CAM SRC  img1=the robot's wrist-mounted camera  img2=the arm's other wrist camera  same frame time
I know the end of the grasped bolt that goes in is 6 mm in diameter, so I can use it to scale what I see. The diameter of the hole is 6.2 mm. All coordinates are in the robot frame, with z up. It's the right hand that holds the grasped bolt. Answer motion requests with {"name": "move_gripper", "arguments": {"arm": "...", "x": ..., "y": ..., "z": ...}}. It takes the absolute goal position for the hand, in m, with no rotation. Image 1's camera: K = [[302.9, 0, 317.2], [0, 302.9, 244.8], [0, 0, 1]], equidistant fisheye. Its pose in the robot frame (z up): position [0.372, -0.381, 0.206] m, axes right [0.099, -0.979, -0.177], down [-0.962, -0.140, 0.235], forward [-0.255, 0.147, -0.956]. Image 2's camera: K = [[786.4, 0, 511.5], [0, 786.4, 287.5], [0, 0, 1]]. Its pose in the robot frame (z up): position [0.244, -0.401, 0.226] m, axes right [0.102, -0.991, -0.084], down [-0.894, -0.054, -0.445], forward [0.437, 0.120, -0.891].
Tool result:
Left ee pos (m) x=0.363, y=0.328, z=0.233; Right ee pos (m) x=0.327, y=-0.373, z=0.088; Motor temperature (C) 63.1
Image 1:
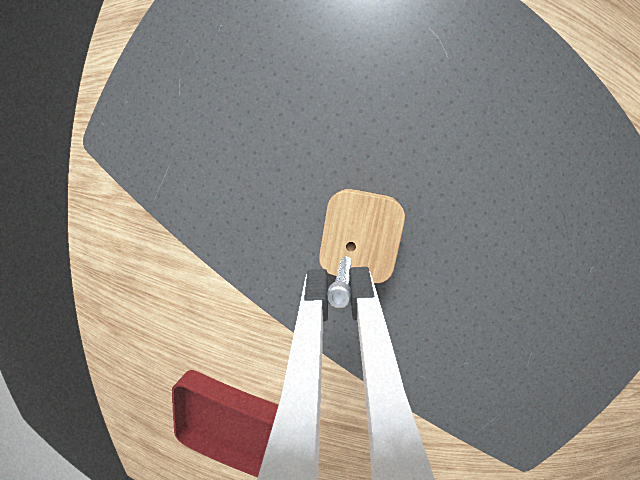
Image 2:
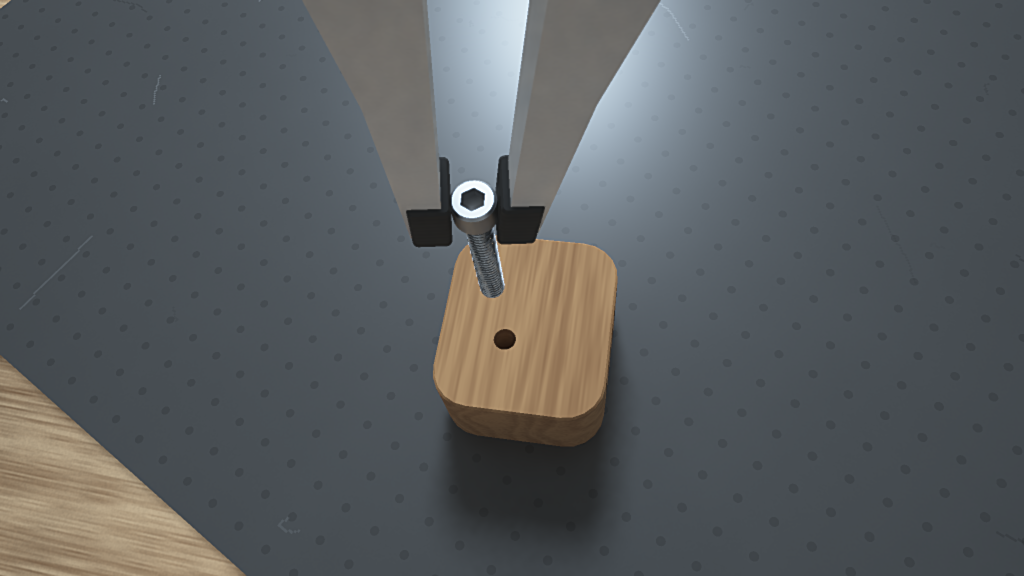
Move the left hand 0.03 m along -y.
{"name": "move_gripper", "arguments": {"arm": "left", "x": 0.363, "y": 0.298, "z": 0.233}}
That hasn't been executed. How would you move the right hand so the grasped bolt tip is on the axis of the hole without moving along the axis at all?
{"name": "move_gripper", "arguments": {"arm": "right", "x": 0.327, "y": -0.373, "z": 0.088}}
